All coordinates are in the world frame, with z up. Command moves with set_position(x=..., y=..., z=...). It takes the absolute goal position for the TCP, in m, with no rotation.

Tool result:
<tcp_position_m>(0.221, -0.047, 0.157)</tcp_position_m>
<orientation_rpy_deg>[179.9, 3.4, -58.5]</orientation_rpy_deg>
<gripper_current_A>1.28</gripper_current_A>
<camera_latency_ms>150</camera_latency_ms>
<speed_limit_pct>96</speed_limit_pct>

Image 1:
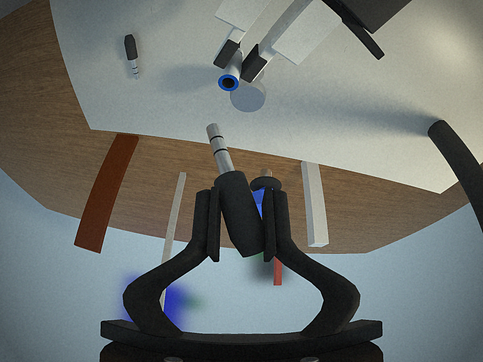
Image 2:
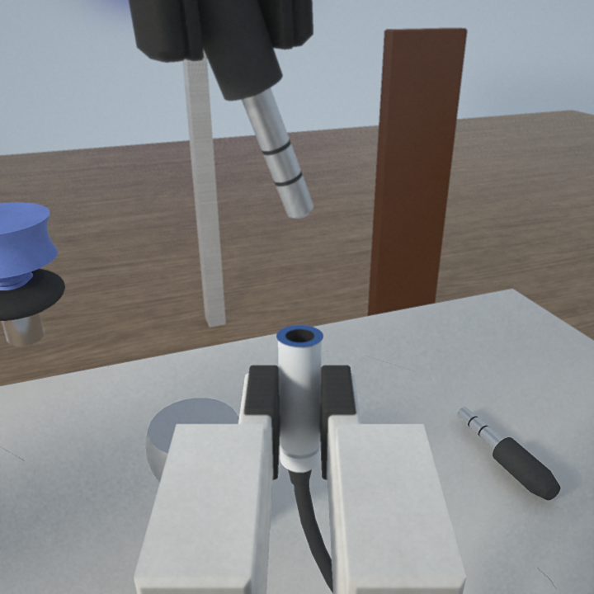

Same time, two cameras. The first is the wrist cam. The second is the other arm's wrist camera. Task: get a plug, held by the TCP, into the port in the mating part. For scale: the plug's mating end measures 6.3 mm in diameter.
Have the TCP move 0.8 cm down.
set_position(x=0.221, y=-0.047, z=0.149)
